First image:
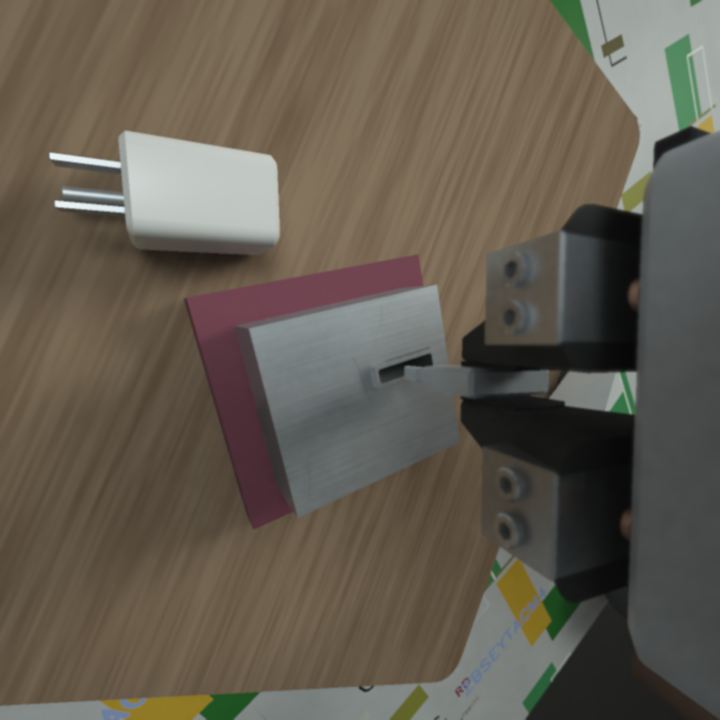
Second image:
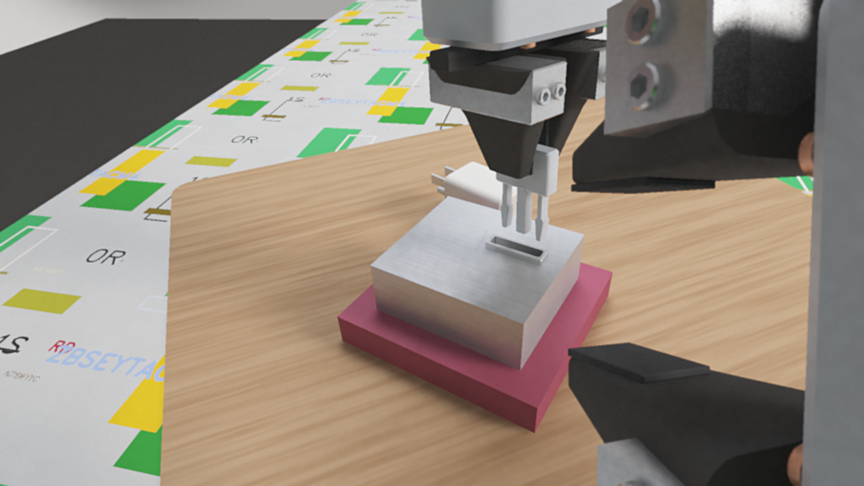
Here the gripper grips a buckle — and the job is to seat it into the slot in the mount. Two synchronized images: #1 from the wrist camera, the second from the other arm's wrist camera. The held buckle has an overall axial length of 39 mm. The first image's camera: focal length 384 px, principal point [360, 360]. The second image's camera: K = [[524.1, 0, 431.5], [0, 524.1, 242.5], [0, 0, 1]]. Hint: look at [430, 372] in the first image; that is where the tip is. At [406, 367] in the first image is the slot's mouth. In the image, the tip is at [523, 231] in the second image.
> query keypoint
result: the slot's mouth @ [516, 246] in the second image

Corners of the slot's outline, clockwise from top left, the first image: [378, 369], [431, 352], [433, 366], [380, 384]
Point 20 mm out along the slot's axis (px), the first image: [441, 375]
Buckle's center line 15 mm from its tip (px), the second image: [524, 200]
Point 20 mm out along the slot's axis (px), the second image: [518, 208]
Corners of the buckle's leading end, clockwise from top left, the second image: [501, 226], [508, 222], [546, 237], [539, 241]
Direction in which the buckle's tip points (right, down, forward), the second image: [0.06, 0.87, 0.49]
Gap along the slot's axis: 10 mm
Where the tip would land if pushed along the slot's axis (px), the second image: [522, 250]
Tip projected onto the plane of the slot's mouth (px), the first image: [414, 368]
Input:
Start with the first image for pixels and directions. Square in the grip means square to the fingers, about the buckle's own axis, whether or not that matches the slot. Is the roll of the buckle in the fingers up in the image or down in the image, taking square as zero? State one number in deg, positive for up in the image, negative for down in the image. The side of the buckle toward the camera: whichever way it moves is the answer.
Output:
0
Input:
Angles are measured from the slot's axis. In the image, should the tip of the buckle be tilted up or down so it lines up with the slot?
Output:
up
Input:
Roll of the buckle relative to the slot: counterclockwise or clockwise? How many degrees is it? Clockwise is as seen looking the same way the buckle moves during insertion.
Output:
Clockwise, 15°
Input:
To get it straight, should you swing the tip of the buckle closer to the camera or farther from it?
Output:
closer
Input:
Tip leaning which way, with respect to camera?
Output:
Away from the camera.
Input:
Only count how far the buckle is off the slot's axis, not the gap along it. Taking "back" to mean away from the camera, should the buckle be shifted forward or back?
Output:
forward
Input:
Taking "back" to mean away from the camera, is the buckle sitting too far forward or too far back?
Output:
too far back
